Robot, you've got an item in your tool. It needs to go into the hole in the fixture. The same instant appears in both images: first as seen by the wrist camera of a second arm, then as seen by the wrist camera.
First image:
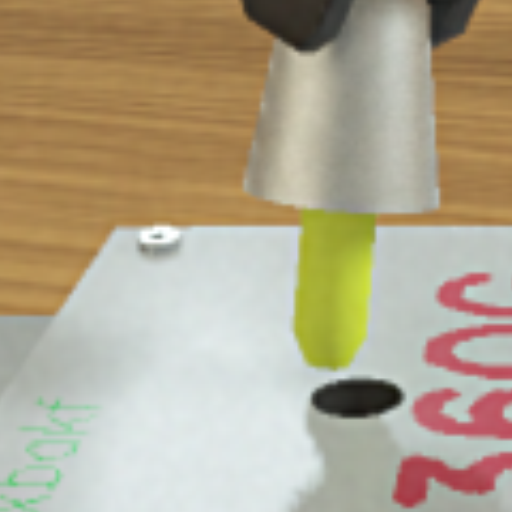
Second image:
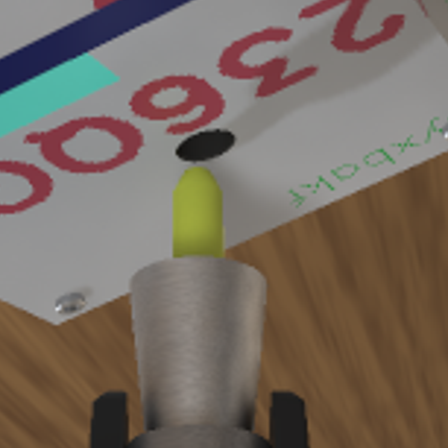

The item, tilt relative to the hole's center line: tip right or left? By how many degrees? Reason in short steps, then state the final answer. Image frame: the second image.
Tip at x=197, y=173
20 mm back along its center line: x=198, y=350
If it were straight, that would be at x=240, y=346
The difference has a component of 41.2 px left
At about 9.42 px/mm, that's 41.2 / 9.42 = 4.4 mm
Its rear end leans asin(4.4 / 20) = 13° that way, so its tip points right
=> right, 13°

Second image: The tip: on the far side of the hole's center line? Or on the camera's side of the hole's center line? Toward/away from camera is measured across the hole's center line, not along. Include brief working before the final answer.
The second image: tip at x=197, y=173, hole at x=205, y=145
The first image: tip at x=326, y=364, hole at x=357, y=397
Let g be the gap along the axis, d the offset away from the second image's camera, and s the offset to the right in the second image
s ≈ -1.7 mm
In the second image it looks 2.8 mm out along the axis: 0.89 g + 0.45 d = 2.8
In the first image it looks -2.2 mm across the axis (right is positive): -0.88 d - 0.48 s = -2.2
Solving: g = 1.4 mm, d = 3.4 mm
=> far side
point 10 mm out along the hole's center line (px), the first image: x=349, y=273
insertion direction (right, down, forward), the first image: [0.07, 0.98, 0.20]
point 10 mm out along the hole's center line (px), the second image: x=226, y=227
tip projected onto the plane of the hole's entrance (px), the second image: x=194, y=162
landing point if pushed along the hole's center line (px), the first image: x=327, y=381

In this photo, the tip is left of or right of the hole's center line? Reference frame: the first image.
left

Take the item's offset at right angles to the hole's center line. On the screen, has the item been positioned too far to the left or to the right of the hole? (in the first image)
It has been positioned too far to the left.
